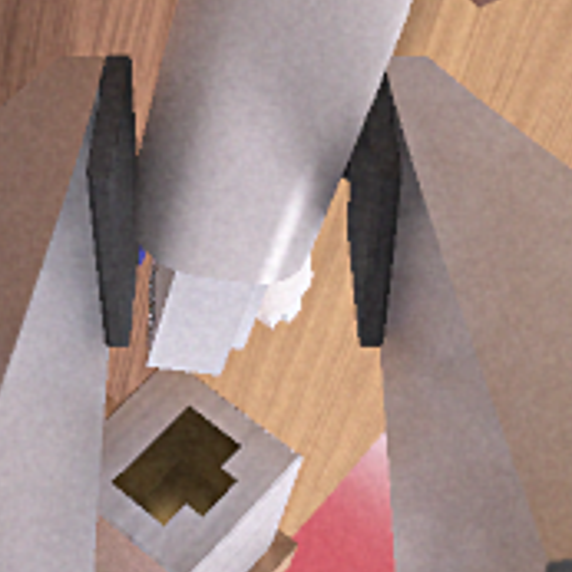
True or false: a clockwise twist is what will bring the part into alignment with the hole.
True

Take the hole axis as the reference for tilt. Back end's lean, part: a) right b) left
a

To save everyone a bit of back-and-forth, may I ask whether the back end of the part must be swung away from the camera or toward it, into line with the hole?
Toward

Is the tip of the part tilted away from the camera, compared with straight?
No

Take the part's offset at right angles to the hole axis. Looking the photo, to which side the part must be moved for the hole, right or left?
Right

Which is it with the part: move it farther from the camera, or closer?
Move it closer to the camera, 6.5 mm.

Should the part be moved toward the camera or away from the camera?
toward the camera

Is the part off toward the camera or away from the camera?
away from the camera
